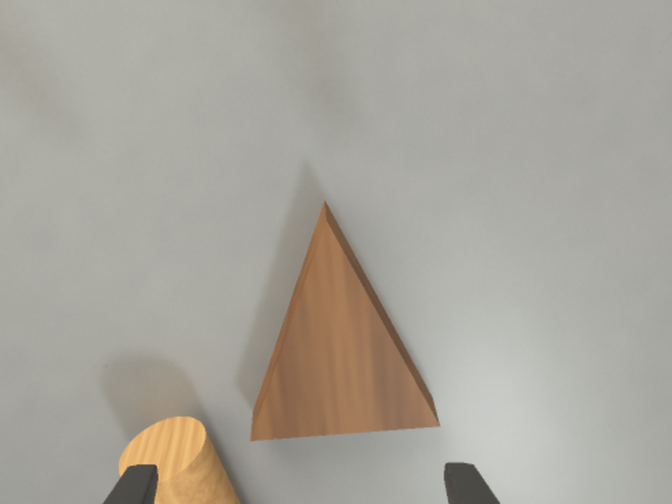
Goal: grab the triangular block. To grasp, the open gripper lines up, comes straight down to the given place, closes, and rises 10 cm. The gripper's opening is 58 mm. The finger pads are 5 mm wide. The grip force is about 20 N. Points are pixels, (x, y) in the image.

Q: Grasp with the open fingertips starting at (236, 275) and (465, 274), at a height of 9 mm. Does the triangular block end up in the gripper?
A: Yes.
